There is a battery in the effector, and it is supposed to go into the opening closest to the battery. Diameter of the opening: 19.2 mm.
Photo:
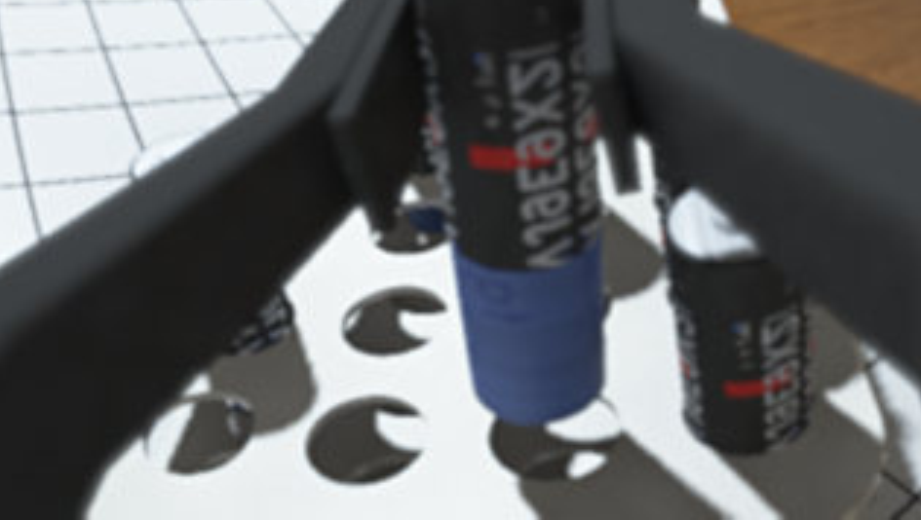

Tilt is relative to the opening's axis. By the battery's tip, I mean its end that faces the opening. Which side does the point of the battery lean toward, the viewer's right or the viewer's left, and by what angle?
The viewer's left, 5.3°

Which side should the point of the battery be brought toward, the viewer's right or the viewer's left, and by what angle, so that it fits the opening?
The viewer's right, 5.3°

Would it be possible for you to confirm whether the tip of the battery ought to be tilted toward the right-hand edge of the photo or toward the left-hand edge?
It ought to be tilted toward the right-hand edge.
